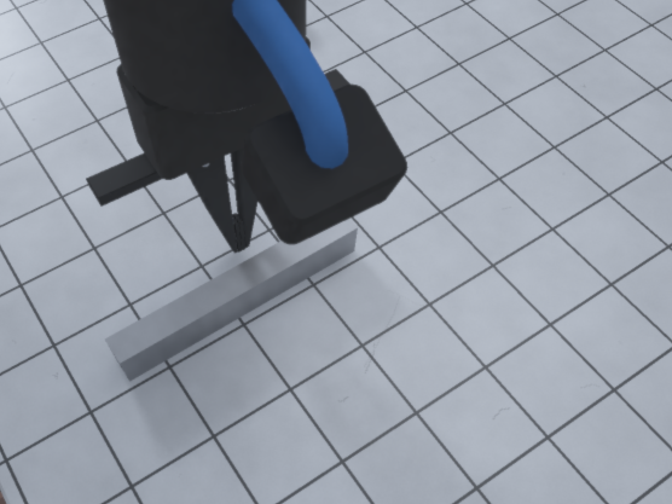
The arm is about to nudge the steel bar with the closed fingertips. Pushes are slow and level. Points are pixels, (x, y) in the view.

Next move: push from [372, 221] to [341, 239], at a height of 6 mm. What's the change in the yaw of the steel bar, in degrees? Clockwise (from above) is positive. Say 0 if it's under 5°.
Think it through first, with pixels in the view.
In the view, it goes mostly left.
The center of mass is at [238, 292]. Projected to the push's height, it's at [239, 297].
The push's line passes through the center of mass.
Pushing left, through the center of mass, slides it with almost no turn.
Answer: 0
